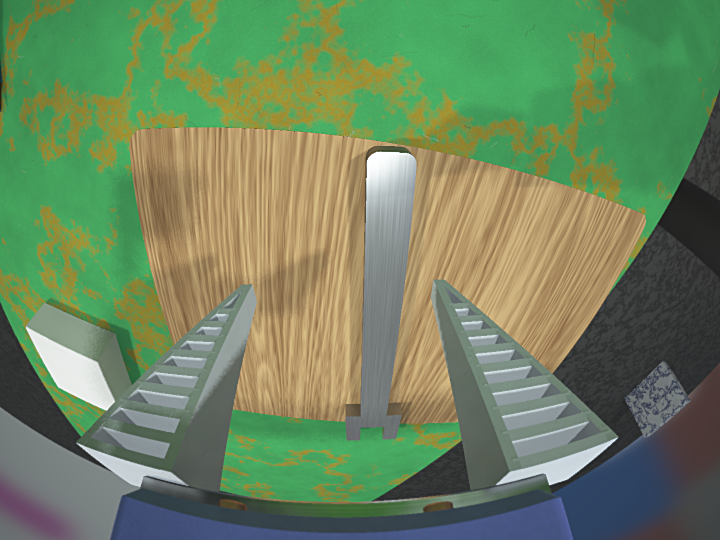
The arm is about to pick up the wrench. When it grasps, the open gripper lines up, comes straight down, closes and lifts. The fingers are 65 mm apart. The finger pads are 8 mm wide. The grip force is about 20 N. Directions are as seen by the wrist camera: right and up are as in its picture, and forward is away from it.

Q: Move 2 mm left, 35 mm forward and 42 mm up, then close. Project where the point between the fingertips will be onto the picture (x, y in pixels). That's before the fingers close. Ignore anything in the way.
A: (342, 197)

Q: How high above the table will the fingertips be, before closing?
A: 20 mm

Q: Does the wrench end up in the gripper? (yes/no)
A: no
